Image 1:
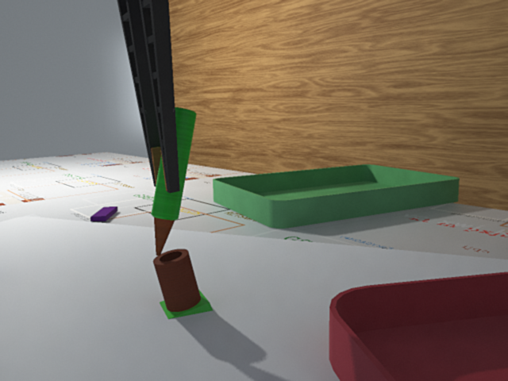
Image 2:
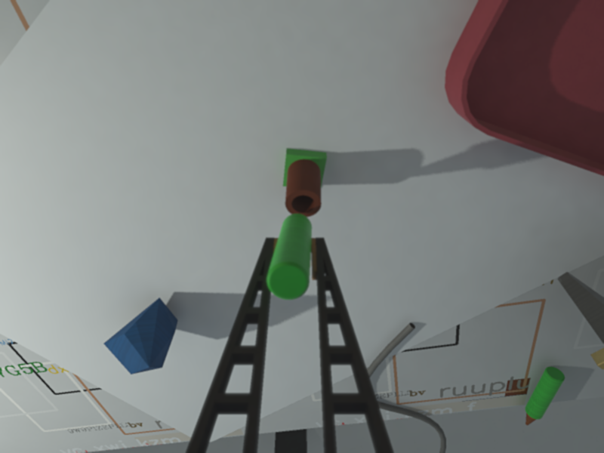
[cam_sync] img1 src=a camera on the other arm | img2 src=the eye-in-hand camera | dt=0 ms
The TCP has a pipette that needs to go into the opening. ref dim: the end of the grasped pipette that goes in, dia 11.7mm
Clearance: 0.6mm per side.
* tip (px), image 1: (158, 255)
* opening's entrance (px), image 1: (170, 256)
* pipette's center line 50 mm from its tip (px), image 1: (173, 164)
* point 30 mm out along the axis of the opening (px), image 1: (156, 205)
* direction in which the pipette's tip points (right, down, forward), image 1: [-0.17, 0.99, 0.01]
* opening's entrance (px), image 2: (303, 204)
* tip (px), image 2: (299, 215)
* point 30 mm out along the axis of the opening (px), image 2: (302, 244)
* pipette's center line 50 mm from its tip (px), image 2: (293, 249)
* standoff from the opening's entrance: 2 mm
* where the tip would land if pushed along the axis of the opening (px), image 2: (299, 212)
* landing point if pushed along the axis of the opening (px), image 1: (159, 259)

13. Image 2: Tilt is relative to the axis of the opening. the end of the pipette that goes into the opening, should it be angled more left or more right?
left

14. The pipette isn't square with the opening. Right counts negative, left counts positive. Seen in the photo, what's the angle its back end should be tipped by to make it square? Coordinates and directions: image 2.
-2°

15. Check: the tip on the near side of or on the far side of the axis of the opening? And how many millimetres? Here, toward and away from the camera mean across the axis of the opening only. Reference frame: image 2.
far side, 6 mm

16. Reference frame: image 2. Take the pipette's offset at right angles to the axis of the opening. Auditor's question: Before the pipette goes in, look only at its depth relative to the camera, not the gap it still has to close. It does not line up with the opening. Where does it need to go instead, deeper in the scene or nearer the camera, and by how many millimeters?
Nearer the camera, 6 mm

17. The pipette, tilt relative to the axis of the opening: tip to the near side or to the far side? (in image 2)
far side

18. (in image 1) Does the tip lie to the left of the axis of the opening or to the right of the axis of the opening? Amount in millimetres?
left, 6 mm

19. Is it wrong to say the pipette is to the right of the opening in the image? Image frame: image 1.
Yes
